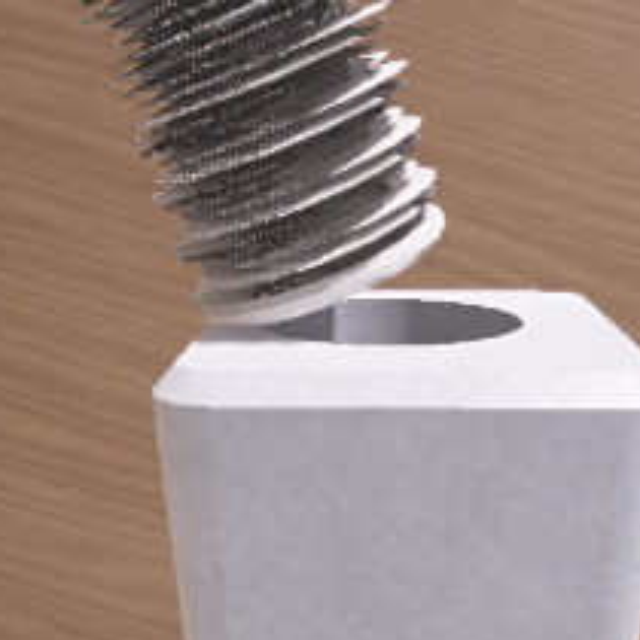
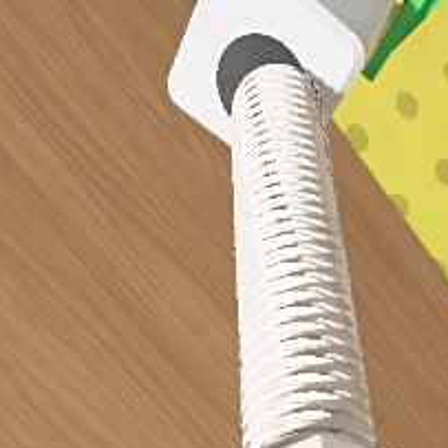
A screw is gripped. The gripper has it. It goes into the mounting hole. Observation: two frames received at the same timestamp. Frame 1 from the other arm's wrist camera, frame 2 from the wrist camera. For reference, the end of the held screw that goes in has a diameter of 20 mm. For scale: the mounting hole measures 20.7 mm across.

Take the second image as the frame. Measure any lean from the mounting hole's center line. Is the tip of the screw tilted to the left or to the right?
The tip is tilted to the left.
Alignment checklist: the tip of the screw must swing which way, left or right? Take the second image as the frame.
right
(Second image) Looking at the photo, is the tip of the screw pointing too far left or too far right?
It's pointing too far left.
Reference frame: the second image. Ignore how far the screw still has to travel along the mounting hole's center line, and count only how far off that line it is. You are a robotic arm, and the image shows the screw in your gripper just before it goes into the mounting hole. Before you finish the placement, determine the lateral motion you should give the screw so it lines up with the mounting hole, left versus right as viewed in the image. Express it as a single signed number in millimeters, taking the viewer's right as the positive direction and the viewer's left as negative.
-4.2 mm
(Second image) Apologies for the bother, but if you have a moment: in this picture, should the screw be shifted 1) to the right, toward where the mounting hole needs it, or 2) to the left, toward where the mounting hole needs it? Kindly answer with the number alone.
2
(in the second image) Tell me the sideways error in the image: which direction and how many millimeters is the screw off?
Right, 4.2 mm
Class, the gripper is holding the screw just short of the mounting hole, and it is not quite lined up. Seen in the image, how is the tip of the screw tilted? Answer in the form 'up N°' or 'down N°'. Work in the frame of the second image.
up 3.5°
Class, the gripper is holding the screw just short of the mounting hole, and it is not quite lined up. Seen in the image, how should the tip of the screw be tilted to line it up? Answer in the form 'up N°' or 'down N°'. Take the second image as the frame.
down 3.5°
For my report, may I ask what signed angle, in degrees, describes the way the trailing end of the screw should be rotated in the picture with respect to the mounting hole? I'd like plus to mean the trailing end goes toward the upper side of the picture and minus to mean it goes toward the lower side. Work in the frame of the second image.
+3.5°
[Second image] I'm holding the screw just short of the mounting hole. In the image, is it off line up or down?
down
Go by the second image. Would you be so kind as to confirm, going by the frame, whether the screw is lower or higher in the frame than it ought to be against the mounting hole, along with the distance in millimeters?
Lower, 2.5 mm
